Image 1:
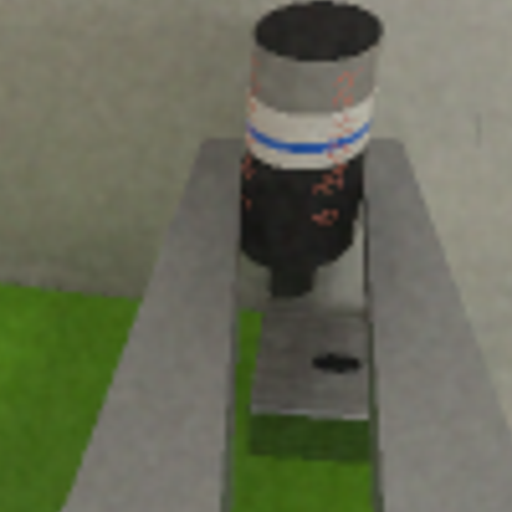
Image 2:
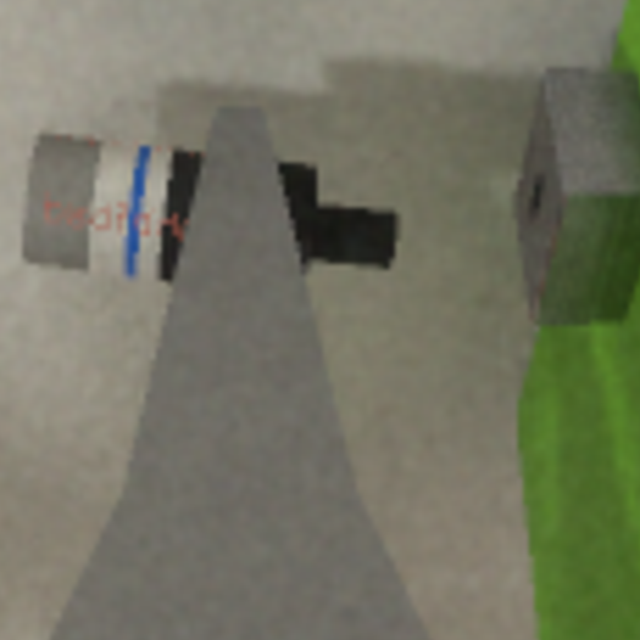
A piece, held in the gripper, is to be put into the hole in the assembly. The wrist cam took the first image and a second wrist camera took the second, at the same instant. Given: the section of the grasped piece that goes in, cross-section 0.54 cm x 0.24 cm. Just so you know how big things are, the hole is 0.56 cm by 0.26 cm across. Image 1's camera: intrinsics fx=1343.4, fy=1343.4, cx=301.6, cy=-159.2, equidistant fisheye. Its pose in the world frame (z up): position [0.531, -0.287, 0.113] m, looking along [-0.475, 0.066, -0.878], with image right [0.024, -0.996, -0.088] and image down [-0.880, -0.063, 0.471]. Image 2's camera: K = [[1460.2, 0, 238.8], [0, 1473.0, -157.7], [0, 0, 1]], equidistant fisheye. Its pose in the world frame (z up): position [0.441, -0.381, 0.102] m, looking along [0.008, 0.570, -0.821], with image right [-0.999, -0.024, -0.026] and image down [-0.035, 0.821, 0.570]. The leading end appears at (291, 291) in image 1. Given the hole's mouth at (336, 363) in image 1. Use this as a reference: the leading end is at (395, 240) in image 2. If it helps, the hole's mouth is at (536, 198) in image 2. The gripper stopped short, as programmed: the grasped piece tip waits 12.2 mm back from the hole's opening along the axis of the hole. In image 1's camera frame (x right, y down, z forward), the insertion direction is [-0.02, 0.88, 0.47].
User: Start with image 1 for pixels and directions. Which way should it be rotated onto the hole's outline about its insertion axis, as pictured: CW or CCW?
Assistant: CW

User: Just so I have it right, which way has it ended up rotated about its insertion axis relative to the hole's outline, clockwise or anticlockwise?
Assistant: Anticlockwise

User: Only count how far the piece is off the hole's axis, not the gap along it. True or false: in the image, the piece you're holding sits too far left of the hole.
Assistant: True

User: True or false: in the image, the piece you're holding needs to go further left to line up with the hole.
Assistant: False

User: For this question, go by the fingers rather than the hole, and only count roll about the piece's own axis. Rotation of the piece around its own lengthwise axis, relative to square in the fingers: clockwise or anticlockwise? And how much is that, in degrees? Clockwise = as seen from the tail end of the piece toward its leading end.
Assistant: Can't tell exactly from this view: somewhere between 4° anticlockwise and 33° anticlockwise. I'd look again from closer, or from another side.

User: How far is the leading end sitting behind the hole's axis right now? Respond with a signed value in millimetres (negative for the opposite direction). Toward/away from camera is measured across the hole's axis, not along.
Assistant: -0.4

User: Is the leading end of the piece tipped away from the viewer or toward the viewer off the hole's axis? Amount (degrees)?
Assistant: 3° toward
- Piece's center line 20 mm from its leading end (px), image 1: (307, 141)
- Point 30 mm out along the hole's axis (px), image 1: (349, 164)
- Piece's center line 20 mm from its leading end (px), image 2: (173, 216)
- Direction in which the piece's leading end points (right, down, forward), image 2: [0.99, 0.11, -0.03]
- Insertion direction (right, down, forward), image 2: [1.00, 0.03, -0.01]
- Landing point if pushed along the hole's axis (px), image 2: (528, 241)
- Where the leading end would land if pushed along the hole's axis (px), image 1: (288, 364)

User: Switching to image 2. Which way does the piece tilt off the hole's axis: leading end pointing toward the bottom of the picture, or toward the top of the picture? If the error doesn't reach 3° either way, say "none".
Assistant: Down

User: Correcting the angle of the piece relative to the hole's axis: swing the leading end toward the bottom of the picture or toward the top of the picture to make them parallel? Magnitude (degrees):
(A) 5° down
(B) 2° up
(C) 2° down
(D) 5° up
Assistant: D
